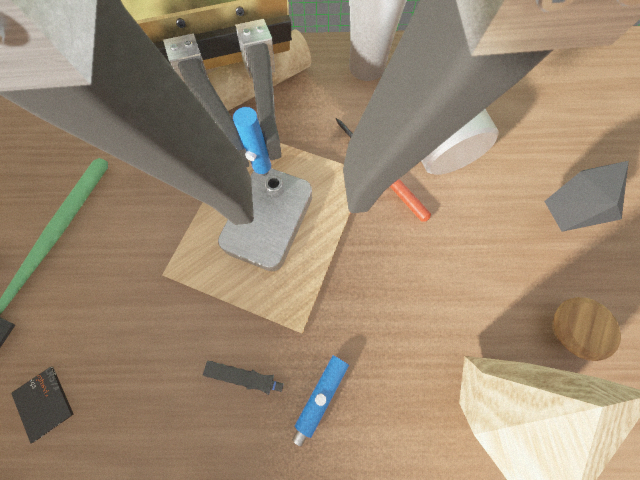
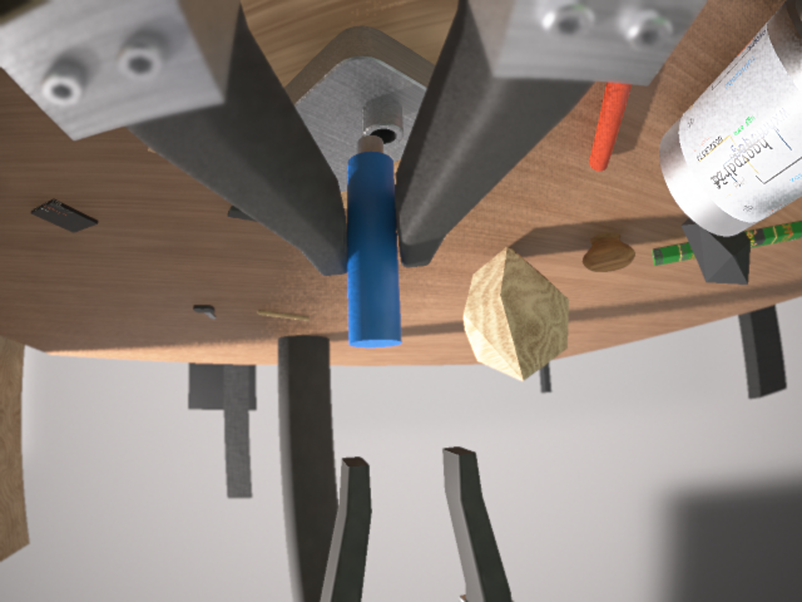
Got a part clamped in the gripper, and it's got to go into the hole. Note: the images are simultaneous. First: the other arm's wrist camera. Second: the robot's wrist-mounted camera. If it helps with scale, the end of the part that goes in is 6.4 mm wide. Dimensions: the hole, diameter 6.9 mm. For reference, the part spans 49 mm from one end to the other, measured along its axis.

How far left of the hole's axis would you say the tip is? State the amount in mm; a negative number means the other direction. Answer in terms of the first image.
+3.4
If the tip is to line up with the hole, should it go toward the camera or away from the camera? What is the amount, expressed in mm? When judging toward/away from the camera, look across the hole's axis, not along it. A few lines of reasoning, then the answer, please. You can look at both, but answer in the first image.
The first image: tip at (263, 171), hole at (273, 183)
The second image: tip at (370, 142), hole at (383, 136)
Let g be the gap along the axis, d the offset away from the first image's camera, and s the offset to the right in the first image
s ≈ -3.4 mm
In the first image it looks 8.2 mm out along the axis: 0.49 g + 0.87 d + 0.01 s = 8.2
In the second image it looks 1.3 mm out along the axis: 0.82 g - 0.58 d + 0.02 s = 1.3
Solving: g = 6.0 mm, d = 6.1 mm
=> toward, 6.1 mm
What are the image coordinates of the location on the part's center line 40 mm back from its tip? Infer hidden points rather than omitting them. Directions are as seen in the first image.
(249, 129)
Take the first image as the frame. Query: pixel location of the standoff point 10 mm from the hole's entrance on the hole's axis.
(271, 174)
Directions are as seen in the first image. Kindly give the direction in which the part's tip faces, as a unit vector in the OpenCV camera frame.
[0.01, 0.31, 0.95]
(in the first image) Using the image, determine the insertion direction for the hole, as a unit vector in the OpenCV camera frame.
[0.01, 0.31, 0.95]
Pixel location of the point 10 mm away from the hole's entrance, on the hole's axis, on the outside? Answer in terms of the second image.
(384, 168)
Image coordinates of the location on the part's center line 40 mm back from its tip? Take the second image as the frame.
(374, 302)
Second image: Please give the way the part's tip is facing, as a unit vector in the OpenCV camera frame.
[-0.05, -0.97, 0.24]
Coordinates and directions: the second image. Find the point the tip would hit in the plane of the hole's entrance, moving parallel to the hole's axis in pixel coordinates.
(369, 123)
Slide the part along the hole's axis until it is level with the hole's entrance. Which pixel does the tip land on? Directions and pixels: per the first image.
(265, 176)
